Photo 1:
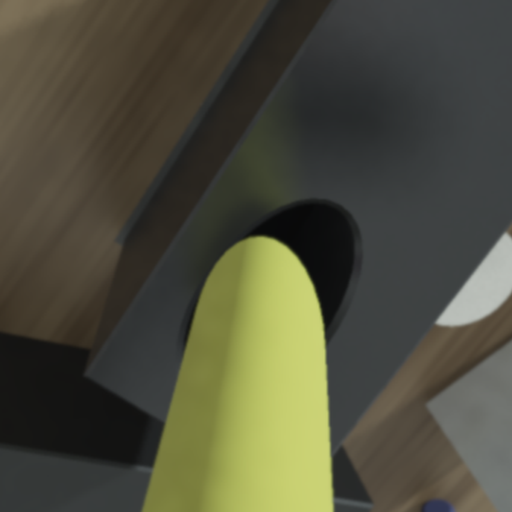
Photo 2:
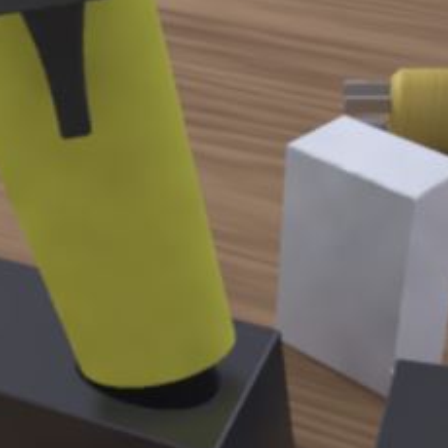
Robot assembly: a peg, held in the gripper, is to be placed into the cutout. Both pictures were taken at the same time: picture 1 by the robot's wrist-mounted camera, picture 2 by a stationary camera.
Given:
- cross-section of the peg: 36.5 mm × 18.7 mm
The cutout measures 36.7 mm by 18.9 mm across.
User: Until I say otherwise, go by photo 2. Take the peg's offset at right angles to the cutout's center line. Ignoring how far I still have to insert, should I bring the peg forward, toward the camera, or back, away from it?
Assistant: I should bring it back.

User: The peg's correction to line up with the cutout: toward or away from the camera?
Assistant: Away

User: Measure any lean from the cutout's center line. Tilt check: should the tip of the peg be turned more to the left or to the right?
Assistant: left

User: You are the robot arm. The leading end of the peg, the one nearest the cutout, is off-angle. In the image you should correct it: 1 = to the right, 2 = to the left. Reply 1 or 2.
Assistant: 2

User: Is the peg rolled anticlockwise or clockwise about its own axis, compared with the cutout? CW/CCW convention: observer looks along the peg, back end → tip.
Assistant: Anticlockwise

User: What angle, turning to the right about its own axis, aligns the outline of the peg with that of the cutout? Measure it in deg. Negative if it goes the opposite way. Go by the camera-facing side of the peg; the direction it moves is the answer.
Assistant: -30

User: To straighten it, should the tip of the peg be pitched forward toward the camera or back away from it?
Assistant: The tip should be pitched forward toward the camera.

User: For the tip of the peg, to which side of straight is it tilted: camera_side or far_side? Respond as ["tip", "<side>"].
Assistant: ["tip", "far_side"]
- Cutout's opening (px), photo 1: (266, 309)
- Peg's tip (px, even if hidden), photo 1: (256, 357)
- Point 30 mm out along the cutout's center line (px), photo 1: (273, 416)
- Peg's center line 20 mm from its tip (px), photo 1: (249, 427)
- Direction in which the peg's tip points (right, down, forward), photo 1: [0.19, -0.20, 0.96]
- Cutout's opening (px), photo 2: (146, 371)
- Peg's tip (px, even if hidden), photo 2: (157, 353)
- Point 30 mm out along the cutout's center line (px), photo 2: (124, 289)
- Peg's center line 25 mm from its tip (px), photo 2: (136, 290)
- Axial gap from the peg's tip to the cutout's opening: 7.7 mm
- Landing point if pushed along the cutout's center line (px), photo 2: (162, 373)
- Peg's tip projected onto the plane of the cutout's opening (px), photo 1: (255, 332)

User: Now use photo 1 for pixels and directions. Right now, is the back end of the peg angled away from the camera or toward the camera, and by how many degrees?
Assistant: Toward the camera, 3 degrees

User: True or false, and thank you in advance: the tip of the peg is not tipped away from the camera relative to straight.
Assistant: False
